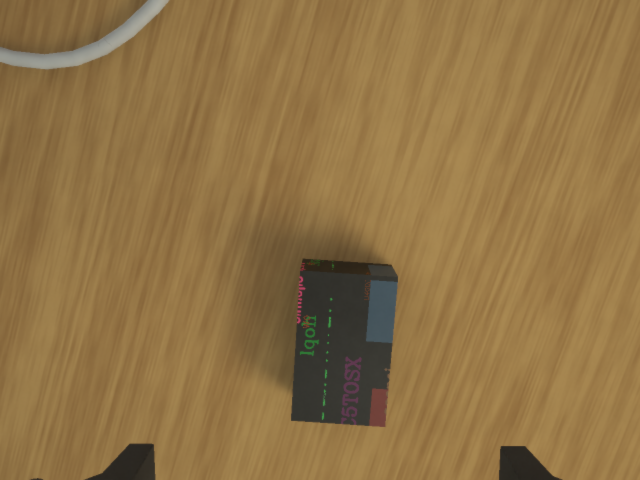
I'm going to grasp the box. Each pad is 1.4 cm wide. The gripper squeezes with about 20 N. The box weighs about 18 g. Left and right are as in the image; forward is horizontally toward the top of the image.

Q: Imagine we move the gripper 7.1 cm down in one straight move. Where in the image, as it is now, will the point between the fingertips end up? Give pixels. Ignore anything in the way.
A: (326, 372)

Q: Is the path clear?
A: Yes

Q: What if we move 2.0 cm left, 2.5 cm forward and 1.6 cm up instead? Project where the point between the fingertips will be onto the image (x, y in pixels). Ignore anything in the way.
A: (243, 406)

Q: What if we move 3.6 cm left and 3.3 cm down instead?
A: (215, 415)

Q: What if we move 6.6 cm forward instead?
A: (326, 227)
